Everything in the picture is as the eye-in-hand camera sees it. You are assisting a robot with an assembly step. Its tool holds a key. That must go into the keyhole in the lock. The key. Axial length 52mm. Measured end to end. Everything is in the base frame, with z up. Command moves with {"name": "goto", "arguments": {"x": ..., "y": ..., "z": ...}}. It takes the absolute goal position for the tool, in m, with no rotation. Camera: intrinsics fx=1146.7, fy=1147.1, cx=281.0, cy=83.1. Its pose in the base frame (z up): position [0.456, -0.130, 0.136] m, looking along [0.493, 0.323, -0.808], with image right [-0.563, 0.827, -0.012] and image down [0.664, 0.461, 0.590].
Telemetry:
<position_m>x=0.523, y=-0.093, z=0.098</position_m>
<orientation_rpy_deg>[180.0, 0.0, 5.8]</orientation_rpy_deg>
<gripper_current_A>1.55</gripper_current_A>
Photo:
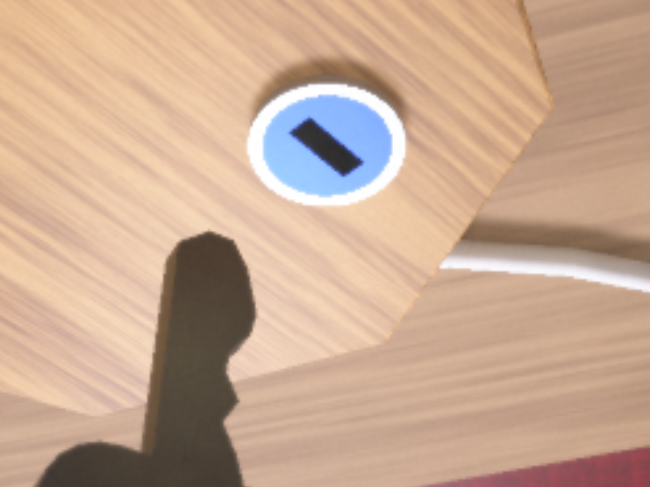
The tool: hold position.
{"name": "goto", "arguments": {"x": 0.523, "y": -0.093, "z": 0.098}}
